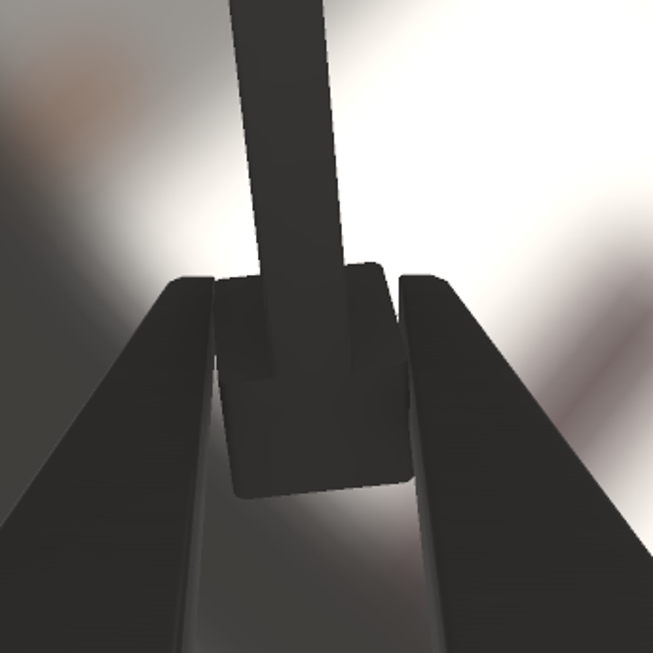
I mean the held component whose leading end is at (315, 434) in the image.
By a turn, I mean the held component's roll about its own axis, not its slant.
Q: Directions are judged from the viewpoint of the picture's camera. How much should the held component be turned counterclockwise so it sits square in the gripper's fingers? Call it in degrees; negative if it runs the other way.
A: -5.2
